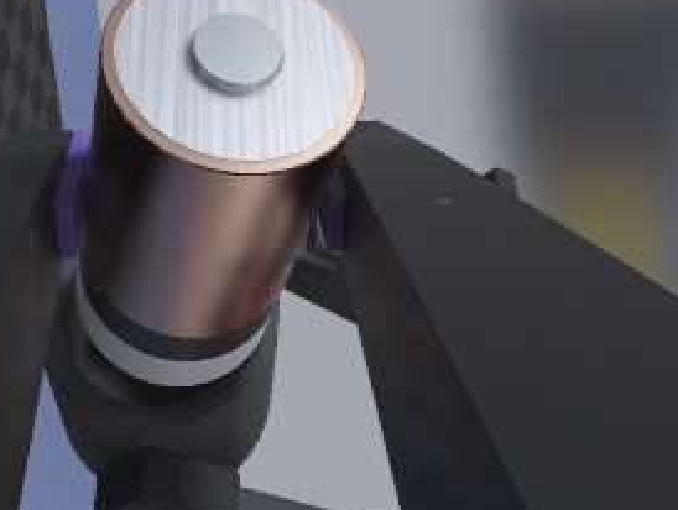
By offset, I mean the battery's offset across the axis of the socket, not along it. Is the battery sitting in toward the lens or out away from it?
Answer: in
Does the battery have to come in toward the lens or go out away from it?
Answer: out
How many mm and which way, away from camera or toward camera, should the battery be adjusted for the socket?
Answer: 1.4 mm away from the camera.
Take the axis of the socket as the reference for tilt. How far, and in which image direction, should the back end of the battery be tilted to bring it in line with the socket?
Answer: 9° to the left
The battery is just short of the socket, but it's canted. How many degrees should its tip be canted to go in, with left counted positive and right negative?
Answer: -9°
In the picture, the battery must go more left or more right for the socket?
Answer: More left
